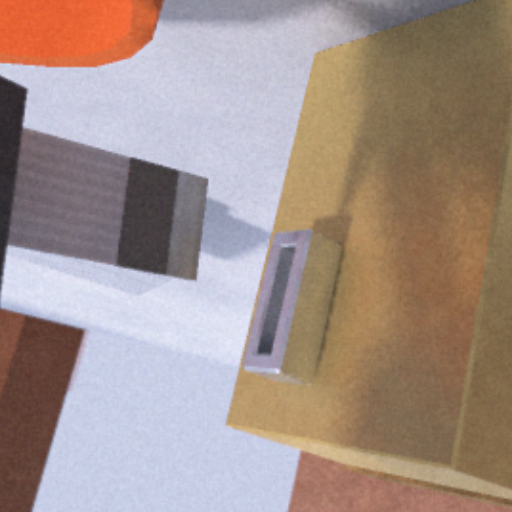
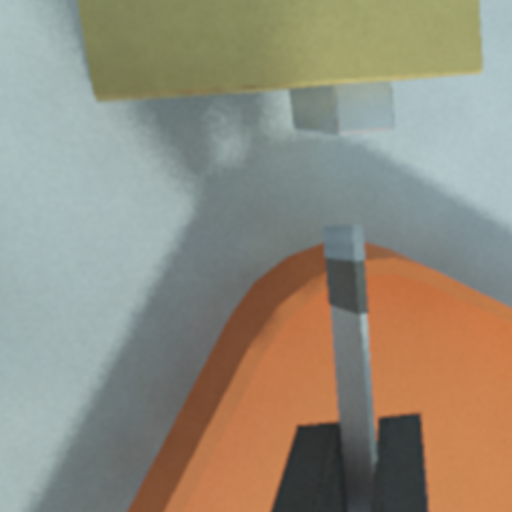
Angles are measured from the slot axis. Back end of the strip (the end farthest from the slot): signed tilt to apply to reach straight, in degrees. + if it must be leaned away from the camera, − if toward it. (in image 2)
11°
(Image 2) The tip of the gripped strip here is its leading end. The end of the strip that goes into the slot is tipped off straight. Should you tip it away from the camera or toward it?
toward
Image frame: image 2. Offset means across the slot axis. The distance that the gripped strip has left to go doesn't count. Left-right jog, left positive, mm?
-1.0 mm
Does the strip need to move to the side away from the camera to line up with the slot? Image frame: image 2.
No
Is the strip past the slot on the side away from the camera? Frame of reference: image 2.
Yes
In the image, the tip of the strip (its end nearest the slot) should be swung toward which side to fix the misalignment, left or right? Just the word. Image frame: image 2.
left
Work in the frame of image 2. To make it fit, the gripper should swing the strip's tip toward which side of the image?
Left
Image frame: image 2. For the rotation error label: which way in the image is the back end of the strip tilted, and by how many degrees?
Left, 2°
